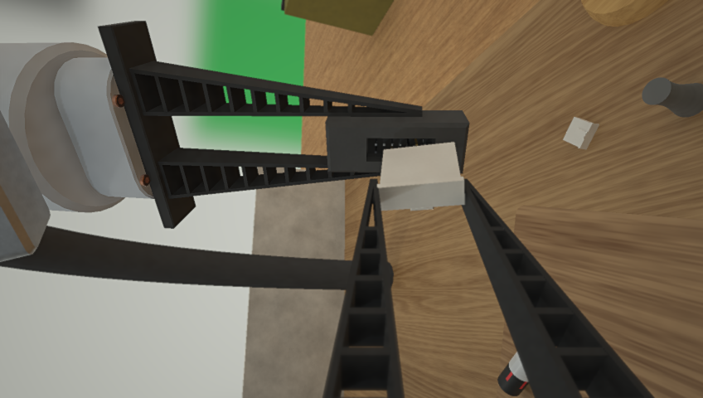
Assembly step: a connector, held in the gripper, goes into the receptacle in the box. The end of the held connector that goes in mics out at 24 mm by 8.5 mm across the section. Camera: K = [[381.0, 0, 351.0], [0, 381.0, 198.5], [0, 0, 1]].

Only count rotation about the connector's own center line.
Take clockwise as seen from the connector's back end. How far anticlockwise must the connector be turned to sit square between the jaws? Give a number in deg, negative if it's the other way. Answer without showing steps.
-11
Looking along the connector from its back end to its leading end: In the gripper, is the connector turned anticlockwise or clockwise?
Anticlockwise
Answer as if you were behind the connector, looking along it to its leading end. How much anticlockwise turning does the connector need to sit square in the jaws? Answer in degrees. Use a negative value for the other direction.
-11
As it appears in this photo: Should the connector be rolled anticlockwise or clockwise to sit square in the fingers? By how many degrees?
11° clockwise
